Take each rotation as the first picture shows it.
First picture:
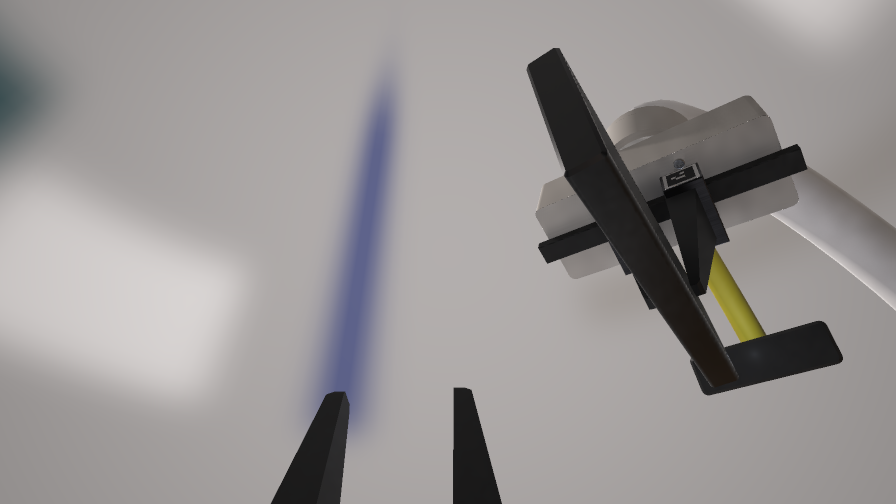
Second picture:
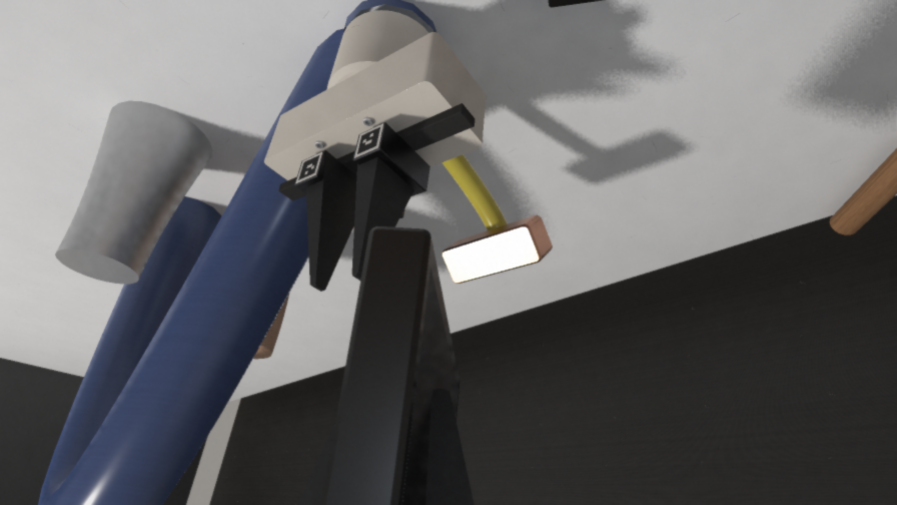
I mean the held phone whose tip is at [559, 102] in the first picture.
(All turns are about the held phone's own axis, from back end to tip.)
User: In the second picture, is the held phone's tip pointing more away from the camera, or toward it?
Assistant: Away

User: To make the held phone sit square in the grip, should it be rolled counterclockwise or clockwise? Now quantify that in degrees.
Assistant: Clockwise, 7 degrees

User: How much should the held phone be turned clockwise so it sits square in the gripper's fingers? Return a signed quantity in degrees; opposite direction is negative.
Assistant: 7
